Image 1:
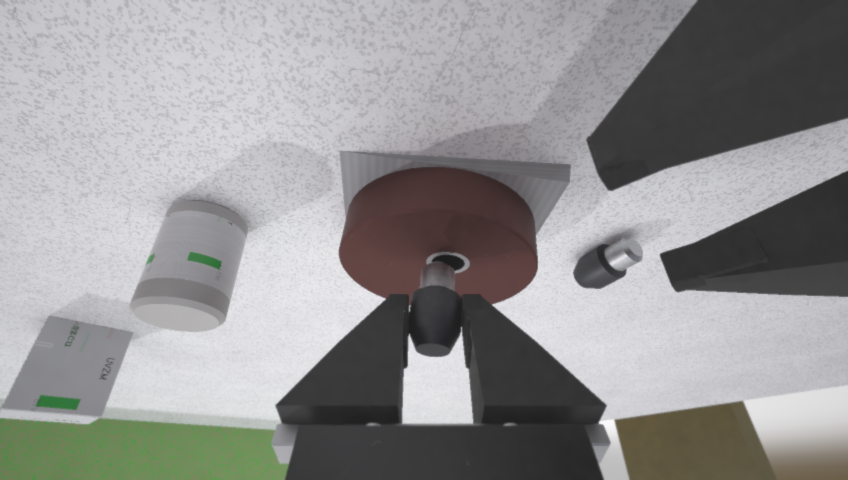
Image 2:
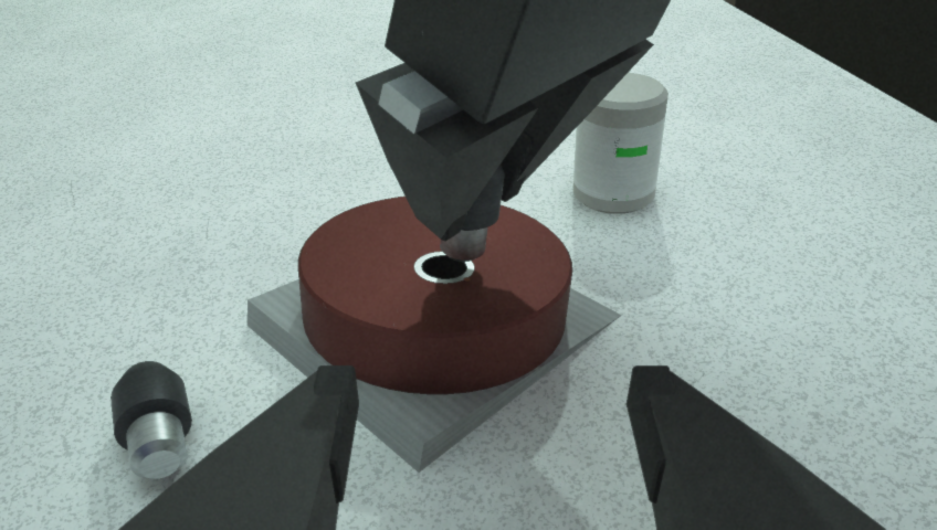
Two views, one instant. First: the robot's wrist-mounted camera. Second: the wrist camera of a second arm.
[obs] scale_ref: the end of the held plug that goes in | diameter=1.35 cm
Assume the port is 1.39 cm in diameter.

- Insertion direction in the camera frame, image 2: [-0.04, 0.85, 0.52]
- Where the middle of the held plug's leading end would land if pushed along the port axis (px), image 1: (439, 258)
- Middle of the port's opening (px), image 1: (448, 263)
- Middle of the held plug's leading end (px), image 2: (462, 253)

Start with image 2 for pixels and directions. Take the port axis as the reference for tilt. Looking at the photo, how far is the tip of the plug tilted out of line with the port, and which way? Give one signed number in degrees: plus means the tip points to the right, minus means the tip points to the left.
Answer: -3°
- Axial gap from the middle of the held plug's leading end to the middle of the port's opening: 0.47 cm
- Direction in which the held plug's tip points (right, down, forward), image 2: [-0.09, 0.83, 0.55]
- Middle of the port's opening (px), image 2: (444, 267)
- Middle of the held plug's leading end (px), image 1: (438, 268)
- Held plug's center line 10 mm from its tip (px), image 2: (464, 224)
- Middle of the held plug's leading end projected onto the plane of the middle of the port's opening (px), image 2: (461, 266)

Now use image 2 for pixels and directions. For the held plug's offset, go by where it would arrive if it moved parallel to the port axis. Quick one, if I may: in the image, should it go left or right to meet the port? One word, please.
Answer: left

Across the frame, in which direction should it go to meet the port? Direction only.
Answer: left
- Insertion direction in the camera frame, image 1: [0.09, -0.83, 0.54]
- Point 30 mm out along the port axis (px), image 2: (446, 175)
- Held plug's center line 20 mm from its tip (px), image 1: (435, 313)
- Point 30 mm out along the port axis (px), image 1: (444, 332)

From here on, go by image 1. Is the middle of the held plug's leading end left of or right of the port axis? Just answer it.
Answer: Left

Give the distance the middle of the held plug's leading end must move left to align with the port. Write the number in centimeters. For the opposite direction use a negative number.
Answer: -0.38
